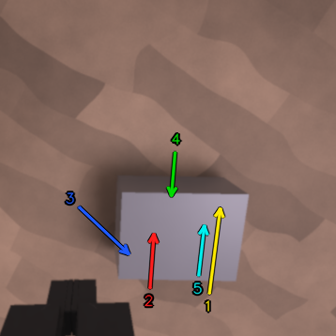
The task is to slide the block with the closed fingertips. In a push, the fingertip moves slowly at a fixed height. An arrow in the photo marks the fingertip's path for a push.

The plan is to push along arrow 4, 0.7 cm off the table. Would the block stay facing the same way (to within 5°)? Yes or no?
Yes
